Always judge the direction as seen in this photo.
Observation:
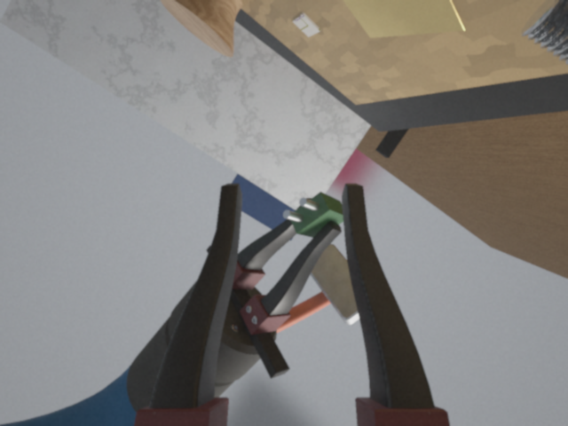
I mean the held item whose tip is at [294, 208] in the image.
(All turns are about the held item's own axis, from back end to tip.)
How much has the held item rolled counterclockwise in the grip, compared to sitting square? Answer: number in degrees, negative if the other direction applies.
-13.9

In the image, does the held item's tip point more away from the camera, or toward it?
toward
